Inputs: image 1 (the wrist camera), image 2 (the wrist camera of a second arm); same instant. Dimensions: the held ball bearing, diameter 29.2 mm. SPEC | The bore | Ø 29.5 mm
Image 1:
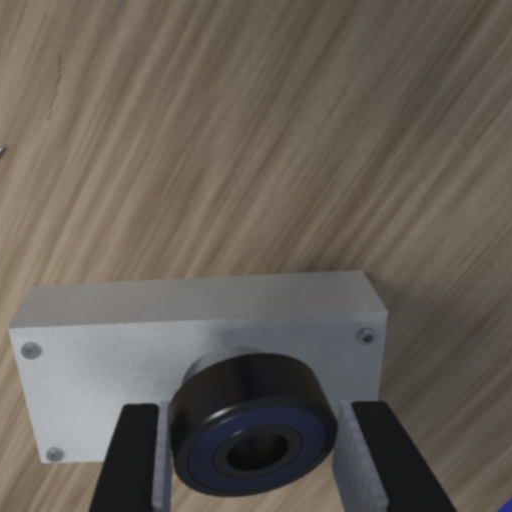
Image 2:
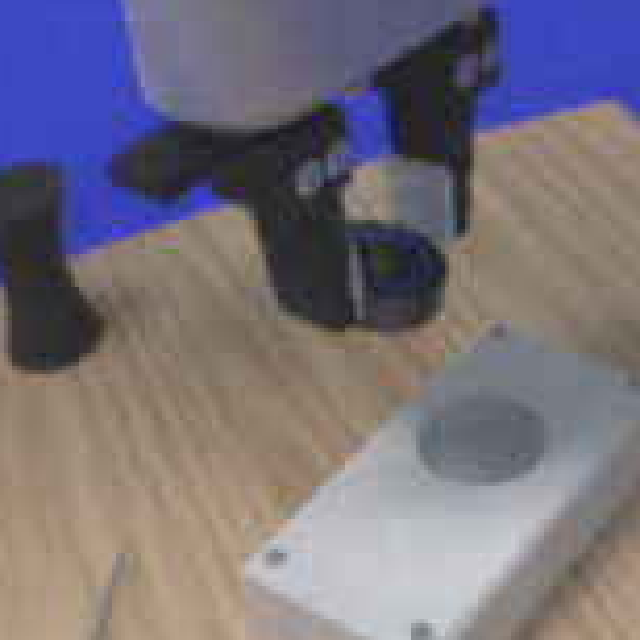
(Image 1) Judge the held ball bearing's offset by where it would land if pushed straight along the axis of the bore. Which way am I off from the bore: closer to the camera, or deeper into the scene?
Closer to the camera.
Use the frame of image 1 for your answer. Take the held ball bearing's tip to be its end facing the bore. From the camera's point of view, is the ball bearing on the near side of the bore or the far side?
The near side.
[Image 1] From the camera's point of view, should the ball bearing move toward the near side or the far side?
Toward the far side.
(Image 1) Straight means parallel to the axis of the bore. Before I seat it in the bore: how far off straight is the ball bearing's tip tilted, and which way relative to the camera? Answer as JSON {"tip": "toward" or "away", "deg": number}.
{"tip": "toward", "deg": 11.2}
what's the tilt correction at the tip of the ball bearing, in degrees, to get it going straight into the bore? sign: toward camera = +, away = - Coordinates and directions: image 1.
-11.2°
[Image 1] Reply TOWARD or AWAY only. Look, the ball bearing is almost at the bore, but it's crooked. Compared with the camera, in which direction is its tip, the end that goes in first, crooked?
TOWARD
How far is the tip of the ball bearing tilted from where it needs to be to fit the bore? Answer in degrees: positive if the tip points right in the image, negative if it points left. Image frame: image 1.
-8.4°
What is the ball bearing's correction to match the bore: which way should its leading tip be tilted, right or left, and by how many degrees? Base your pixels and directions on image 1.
Right, 8.4 degrees
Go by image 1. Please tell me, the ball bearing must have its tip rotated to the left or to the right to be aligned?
To the right.
